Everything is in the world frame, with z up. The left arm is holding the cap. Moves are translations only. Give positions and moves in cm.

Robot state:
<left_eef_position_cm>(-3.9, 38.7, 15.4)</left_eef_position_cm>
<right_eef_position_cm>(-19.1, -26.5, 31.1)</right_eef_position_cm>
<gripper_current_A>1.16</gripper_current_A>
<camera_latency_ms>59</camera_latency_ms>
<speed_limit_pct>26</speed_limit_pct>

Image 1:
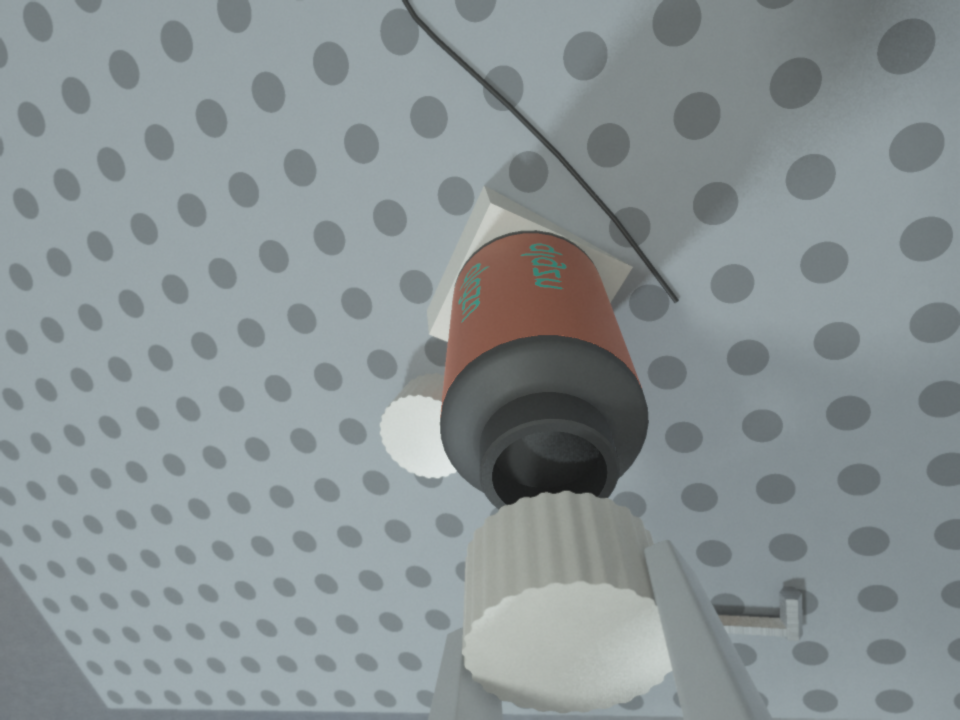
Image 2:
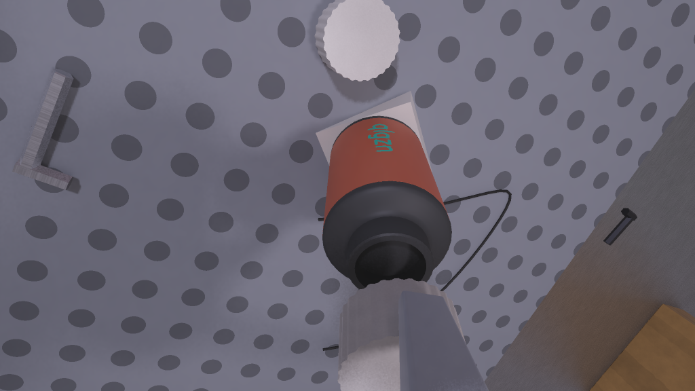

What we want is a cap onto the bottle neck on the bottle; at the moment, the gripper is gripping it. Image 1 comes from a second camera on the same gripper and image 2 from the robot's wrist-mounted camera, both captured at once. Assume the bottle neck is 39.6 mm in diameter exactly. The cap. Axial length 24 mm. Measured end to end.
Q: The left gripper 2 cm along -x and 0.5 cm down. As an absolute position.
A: (-5.9, 38.7, 14.9)
